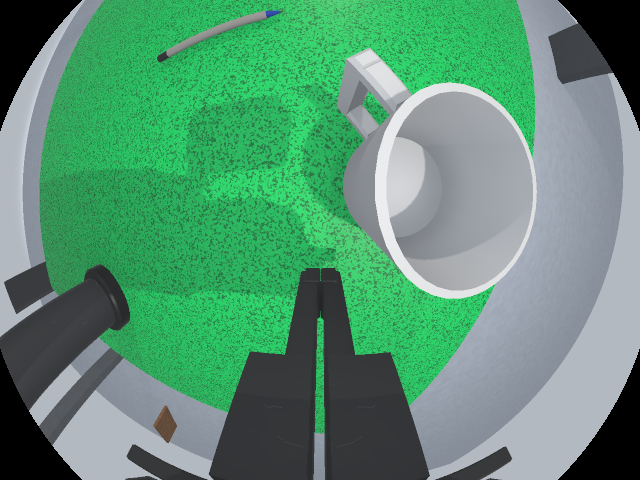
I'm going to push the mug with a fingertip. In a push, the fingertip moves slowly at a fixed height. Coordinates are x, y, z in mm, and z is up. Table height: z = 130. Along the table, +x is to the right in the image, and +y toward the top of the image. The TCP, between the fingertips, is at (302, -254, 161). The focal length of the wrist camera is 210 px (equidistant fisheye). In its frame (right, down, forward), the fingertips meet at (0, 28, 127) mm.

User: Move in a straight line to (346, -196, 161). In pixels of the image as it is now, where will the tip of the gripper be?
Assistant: (397, 191)

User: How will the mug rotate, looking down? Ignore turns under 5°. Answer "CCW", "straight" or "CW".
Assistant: straight

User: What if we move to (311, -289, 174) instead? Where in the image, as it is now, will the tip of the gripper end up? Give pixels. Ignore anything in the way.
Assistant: (334, 341)

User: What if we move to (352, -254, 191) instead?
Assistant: (415, 308)

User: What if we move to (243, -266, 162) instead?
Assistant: (233, 298)

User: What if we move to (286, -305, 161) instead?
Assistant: (298, 345)
